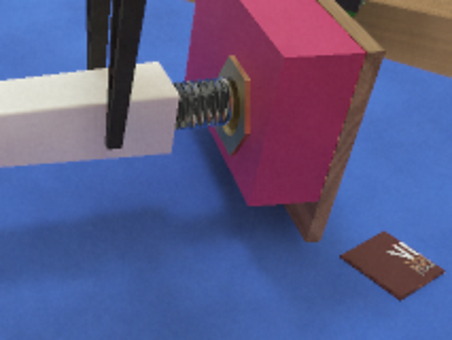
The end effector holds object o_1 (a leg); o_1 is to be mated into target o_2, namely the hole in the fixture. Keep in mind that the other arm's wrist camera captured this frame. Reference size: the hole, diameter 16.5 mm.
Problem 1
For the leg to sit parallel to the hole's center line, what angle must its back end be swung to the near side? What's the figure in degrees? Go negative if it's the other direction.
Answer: -4
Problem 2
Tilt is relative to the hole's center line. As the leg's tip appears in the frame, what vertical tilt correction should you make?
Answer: Tip tilted down
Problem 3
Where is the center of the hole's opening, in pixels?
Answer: (229, 106)
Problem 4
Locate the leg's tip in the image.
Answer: (224, 101)
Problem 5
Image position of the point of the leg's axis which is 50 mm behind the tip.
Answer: (76, 116)
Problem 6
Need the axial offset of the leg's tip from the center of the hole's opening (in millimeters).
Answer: 1 mm
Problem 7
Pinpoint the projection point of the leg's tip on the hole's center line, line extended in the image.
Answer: (226, 106)
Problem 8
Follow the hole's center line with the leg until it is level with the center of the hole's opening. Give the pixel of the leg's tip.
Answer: (227, 101)
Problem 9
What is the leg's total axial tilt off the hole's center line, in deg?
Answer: 5°
